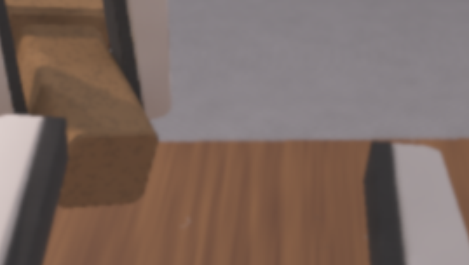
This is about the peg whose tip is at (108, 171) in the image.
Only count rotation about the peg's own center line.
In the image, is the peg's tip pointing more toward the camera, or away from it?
Toward

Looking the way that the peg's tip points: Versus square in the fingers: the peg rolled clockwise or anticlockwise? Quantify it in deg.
Anticlockwise, 15 deg

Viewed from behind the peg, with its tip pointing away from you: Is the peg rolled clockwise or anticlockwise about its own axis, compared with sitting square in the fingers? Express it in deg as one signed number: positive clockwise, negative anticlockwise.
-15
